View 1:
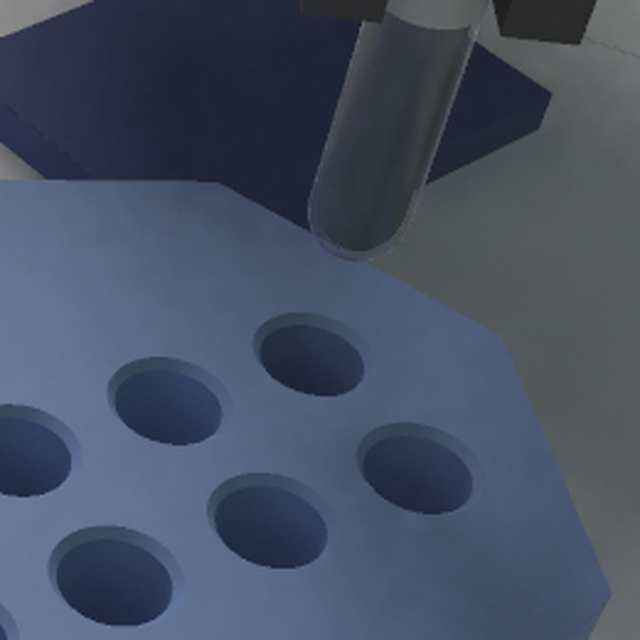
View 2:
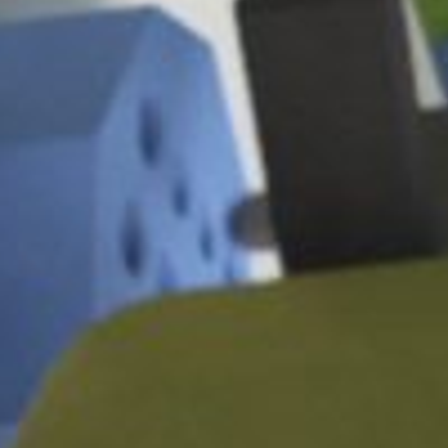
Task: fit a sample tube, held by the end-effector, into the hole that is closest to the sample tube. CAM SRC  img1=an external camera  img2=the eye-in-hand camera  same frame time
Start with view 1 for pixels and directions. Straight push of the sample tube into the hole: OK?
Yes. It's lined up and straight, so slide it straight in.
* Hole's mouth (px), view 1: [314, 353]
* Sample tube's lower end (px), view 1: [347, 249]
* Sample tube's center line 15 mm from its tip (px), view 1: [395, 100]
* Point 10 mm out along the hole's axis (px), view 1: [343, 265]
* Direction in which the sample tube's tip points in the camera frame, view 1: [-0.08, 0.66, 0.74]
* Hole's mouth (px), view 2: [136, 234]
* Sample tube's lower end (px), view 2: [222, 225]
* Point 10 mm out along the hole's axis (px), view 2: [211, 225]
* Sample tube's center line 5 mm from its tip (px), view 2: [260, 221]
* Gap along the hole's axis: 11.5 mm
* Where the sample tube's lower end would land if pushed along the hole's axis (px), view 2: [135, 235]
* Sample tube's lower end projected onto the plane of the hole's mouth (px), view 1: [313, 352]
